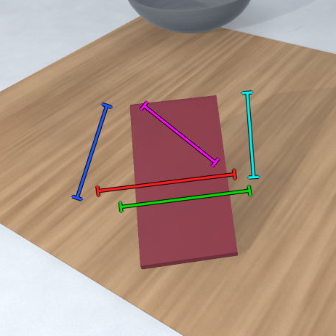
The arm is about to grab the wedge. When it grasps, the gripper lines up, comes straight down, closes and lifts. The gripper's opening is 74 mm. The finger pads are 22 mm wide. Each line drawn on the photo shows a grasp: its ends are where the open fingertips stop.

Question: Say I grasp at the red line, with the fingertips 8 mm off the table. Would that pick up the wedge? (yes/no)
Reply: yes
